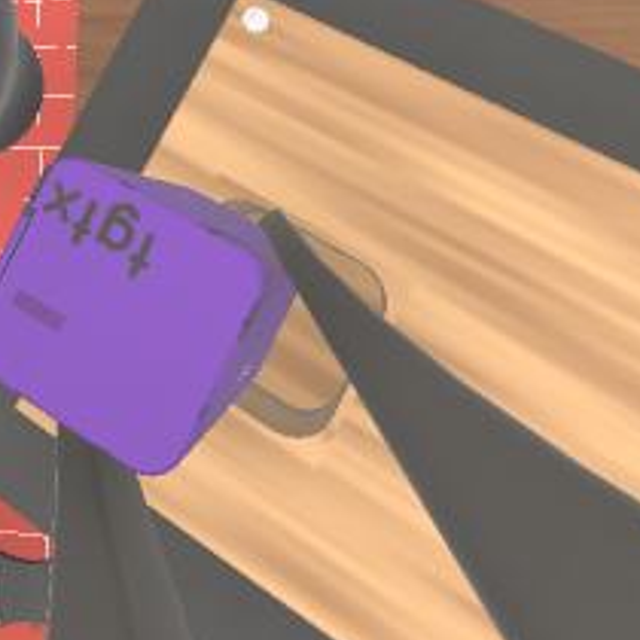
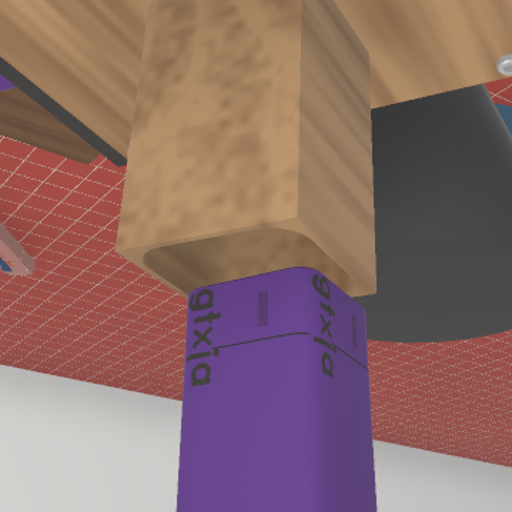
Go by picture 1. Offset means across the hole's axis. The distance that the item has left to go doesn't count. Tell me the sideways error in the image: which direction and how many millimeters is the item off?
Left, 7.9 mm
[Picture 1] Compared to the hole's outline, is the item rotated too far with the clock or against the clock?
against
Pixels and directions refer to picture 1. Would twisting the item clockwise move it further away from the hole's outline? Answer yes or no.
No
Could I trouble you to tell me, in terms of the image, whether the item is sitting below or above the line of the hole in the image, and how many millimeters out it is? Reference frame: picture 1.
Above, 4.5 mm
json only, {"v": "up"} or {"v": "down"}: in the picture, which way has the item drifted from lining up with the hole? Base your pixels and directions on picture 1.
{"v": "up"}
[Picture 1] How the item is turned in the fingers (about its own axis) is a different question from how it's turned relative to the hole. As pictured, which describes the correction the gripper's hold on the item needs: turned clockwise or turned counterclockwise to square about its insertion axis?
It needs to be turned clockwise.
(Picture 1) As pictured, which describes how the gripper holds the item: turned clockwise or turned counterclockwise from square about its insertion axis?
It's held turned counterclockwise from square.
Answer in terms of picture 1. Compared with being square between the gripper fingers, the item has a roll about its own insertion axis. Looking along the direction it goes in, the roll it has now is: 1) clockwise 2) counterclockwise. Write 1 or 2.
2
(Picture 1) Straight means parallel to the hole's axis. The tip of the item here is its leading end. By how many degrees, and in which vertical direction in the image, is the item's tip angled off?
2° up
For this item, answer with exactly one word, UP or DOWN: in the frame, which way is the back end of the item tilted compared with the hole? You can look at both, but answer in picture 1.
DOWN
